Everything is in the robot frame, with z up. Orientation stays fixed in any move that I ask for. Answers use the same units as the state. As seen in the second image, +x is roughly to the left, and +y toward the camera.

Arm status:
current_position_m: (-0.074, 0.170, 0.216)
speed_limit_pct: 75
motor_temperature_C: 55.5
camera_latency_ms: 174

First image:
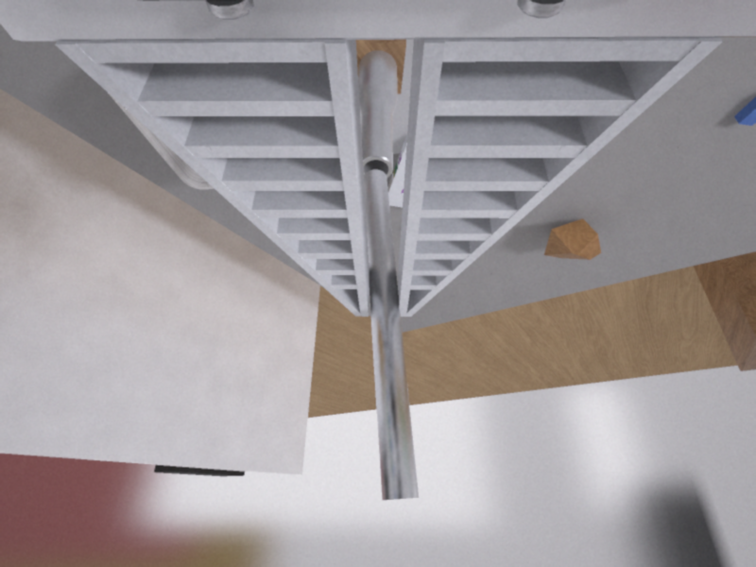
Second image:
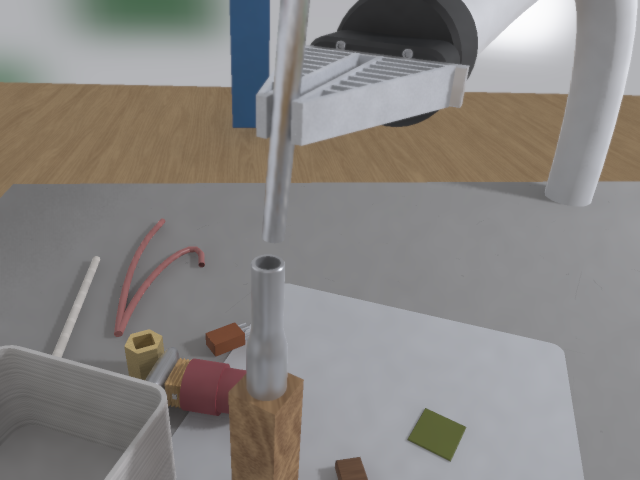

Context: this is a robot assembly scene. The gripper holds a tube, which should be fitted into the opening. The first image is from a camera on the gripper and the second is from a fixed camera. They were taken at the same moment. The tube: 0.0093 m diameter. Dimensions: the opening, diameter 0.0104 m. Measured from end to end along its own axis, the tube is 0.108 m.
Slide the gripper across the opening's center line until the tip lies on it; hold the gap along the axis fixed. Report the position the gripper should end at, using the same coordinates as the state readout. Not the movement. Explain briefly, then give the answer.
Now at (-0.074, 0.170, 0.216)
Move by (0.002, 0.004, 0.000)
x: -0.074 + 0.002 = -0.072
y: 0.170 + 0.004 = 0.174
z: 0.216 + 0.000 = 0.216
=> (-0.072, 0.174, 0.216)

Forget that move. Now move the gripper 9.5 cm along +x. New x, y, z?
(0.021, 0.170, 0.216)
